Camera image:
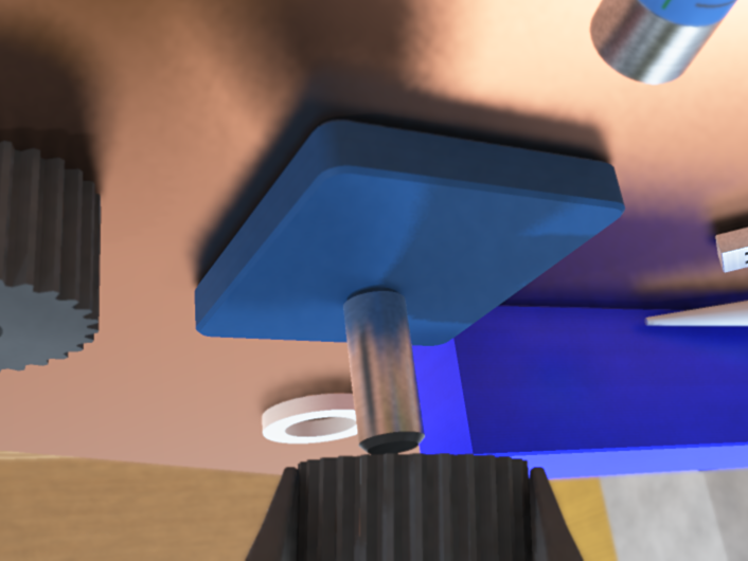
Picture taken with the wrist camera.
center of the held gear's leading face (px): [413, 463]
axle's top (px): [392, 448]
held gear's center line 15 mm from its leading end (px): [413, 555]
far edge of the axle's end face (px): [393, 454]
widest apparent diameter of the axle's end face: 52 px
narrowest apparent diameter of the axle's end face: 12 px
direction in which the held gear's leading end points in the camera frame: [-0.01, -0.93, 0.36]
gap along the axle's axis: 4 mm
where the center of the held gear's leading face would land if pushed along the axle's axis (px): [410, 441]

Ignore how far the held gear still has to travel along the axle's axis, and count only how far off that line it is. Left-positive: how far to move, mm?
3 mm

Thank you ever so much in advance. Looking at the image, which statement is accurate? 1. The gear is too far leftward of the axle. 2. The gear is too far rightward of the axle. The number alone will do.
2

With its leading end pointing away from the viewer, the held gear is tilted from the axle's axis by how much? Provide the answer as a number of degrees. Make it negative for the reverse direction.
-8

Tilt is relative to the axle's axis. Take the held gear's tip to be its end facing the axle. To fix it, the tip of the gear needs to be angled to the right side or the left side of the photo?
It needs to be angled to the left side.

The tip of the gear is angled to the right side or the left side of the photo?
It is angled to the right side.

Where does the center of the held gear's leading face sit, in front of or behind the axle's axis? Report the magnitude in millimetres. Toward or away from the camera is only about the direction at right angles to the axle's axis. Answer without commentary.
in front, 3 mm

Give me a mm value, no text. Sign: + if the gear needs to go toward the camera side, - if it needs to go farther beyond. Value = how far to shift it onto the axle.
-3
